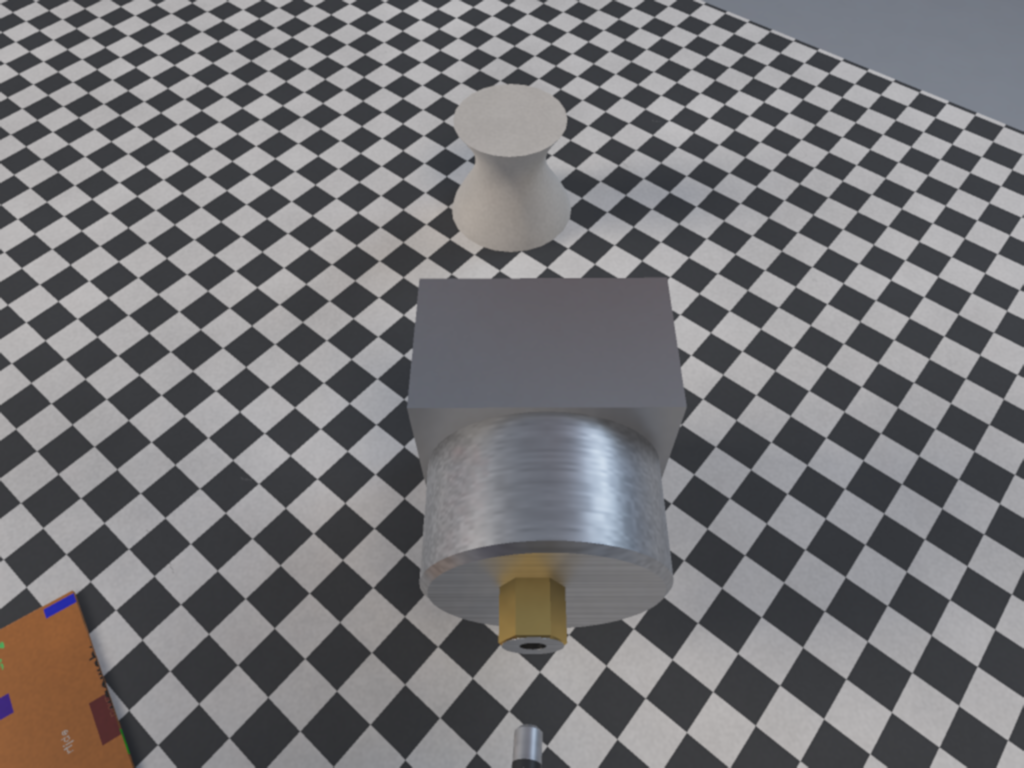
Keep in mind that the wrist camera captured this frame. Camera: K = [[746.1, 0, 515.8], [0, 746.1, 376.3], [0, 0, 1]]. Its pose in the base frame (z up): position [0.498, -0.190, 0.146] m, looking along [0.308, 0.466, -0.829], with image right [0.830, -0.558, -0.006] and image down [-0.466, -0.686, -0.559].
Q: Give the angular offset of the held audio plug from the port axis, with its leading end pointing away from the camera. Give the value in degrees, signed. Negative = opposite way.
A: 13
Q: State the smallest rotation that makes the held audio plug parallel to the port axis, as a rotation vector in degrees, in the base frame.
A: [11, -7, 4]
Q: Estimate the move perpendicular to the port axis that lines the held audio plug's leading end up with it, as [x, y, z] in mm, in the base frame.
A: [0.6, -0.4, -8.0]
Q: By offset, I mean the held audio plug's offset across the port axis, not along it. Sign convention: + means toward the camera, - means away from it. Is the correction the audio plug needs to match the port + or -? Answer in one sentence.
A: The correction is -.
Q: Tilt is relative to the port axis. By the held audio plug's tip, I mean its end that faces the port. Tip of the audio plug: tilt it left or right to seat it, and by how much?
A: Left by 4°
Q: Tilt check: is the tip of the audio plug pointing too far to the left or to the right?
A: right
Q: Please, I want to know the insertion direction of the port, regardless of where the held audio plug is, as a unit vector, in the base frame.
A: [0.56, 0.83, 0.00]
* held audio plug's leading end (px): (528, 728)
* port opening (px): (532, 645)
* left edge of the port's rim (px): (519, 646)
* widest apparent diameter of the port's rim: 27 px
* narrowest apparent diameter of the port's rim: 7 px
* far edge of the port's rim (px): (532, 649)
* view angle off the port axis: 76 degrees
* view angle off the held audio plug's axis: 68 degrees
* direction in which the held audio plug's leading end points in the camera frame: [0.07, -0.68, 0.73]
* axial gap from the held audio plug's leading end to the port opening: 11.9 mm
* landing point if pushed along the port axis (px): (527, 630)
